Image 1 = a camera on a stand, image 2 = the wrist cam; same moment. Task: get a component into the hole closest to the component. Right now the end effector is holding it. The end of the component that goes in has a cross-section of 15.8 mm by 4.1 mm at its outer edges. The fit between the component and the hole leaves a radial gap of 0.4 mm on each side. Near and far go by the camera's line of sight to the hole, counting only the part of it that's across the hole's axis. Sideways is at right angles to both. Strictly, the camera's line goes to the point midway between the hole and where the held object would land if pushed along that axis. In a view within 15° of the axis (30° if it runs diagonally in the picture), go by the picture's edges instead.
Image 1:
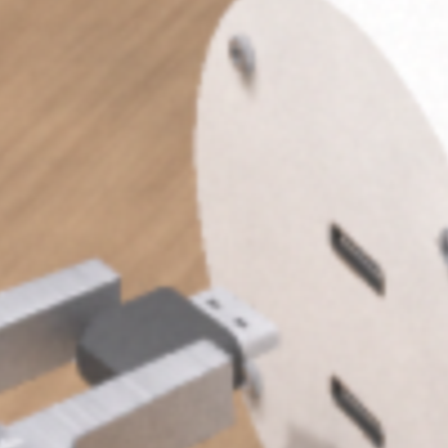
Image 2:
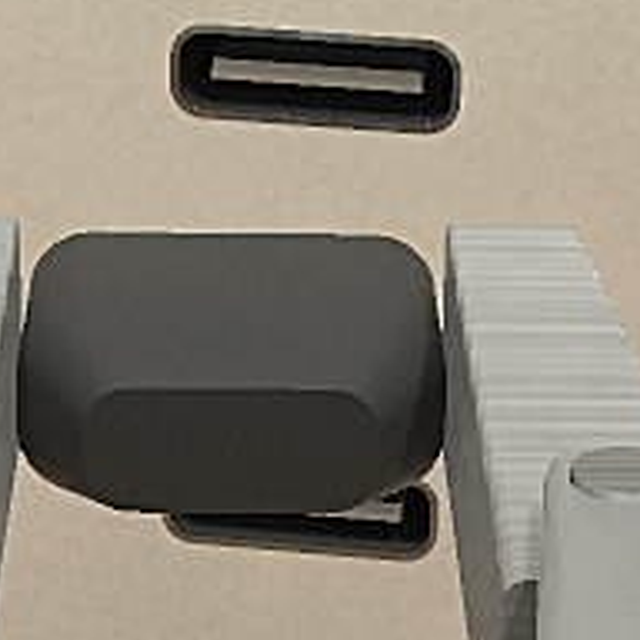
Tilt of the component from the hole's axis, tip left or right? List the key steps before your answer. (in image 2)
Tip at x=233, y=263
20 mm back along its center line: x=231, y=403
If it were straight, that would be at x=172, y=392
The difference has a component of 58.0 px right
At about 19.89 px/mm, that's 58.0 / 19.89 = 2.9 mm
Its tail end leans asin(2.9 / 20) = 8° that way, so its tip points left
Final answer: left
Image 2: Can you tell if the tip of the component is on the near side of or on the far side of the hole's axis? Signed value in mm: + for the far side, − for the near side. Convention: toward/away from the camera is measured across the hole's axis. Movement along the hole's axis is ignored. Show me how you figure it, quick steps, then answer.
Image 2: tip at x=233, y=263, hole at x=315, y=79
Image 1: tip at x=249, y=315, hole at x=356, y=259
Let g be the gap along the axis, d the offset away from image 2's camera, and s the offset to the right in image 2
s ≈ 0.2 mm
In image 2 it looks 11.2 mm out along the axis: 0.3 g + 0.95 d = 11.2
In image 1 it looks 17.7 mm out along the axis: 0.91 g + 0.35 d - 0.22 s = 17.7
Solving: g = 17.0 mm, d = 6.4 mm
Final answer: 6.4
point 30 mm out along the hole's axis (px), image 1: x=175, y=312
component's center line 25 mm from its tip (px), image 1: x=108, y=376
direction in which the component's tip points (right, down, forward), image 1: [0.77, -0.33, 0.55]
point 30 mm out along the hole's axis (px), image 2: x=239, y=239
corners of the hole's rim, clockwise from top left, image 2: x=179, y=30, x=454, y=49, x=450, y=127, x=177, y=108
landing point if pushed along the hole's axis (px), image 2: x=275, y=171
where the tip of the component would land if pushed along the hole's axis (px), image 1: x=349, y=285
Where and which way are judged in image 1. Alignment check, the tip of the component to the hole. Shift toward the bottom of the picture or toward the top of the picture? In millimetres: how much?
up, 3.5 mm
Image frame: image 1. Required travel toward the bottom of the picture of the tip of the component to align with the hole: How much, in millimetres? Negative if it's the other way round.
-3.5
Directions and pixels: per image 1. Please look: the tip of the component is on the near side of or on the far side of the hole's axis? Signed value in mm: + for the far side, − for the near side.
5.3
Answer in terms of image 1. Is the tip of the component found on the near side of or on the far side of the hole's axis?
far side
